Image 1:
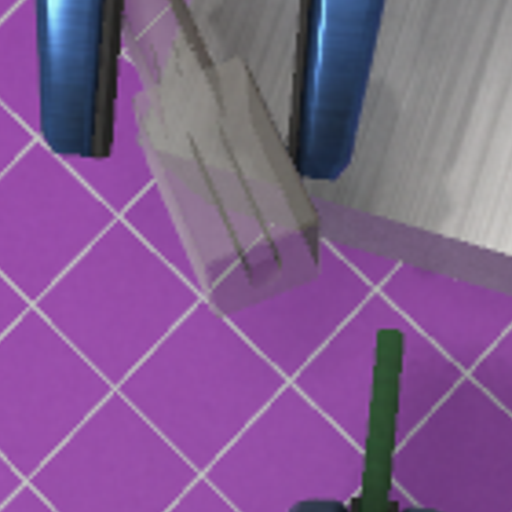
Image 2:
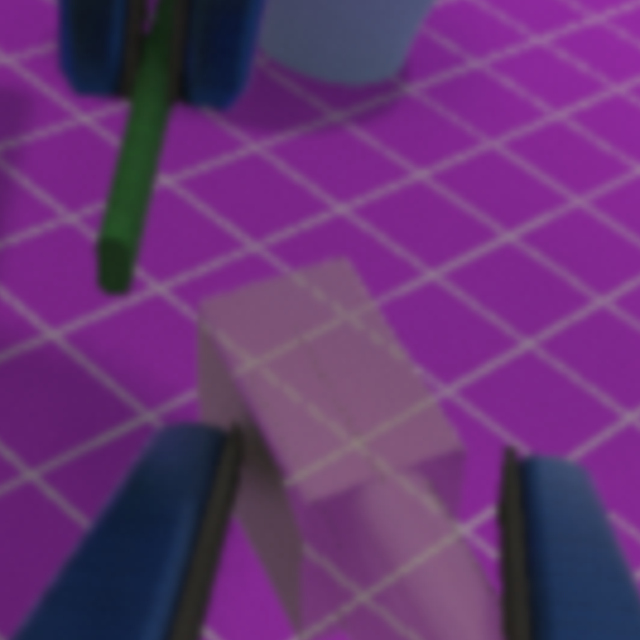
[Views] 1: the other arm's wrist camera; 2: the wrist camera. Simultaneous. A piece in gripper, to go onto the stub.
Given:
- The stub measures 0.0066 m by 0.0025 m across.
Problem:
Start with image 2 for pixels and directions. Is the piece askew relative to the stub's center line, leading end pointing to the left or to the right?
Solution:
left
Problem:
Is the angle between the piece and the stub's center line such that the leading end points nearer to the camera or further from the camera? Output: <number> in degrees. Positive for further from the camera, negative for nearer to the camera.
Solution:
10
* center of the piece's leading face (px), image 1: (266, 272)
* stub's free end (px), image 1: (390, 342)
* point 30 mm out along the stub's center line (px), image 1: (417, 70)
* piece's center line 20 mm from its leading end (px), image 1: (187, 96)
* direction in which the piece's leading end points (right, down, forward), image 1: [0.43, 0.85, -0.30]
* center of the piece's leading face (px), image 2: (271, 351)
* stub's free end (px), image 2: (113, 267)
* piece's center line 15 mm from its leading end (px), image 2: (360, 510)
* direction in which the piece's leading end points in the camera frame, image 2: [-0.46, -0.61, 0.64]
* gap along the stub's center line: 5.9 mm
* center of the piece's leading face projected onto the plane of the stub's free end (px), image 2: (281, 286)
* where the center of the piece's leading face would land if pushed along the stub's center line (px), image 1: (258, 330)
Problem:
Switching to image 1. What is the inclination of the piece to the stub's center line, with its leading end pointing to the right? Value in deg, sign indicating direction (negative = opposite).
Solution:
30
